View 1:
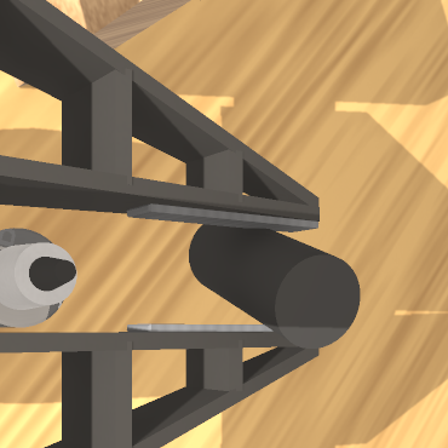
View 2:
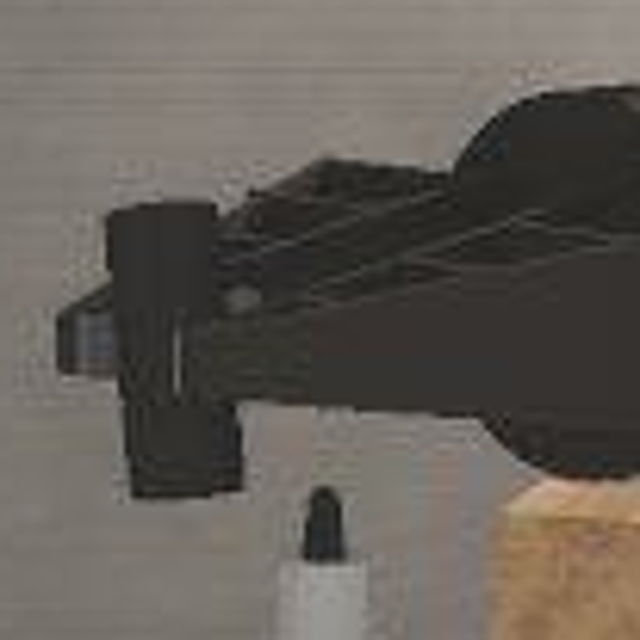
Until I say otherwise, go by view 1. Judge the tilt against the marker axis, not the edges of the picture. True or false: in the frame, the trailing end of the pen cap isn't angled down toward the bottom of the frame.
False

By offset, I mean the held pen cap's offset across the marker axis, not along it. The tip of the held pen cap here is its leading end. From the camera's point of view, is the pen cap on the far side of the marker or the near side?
The far side

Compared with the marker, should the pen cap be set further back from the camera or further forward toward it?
Further forward

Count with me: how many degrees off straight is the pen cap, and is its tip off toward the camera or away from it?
11 degrees, away from the camera.

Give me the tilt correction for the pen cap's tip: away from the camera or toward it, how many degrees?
Toward the camera, 11°
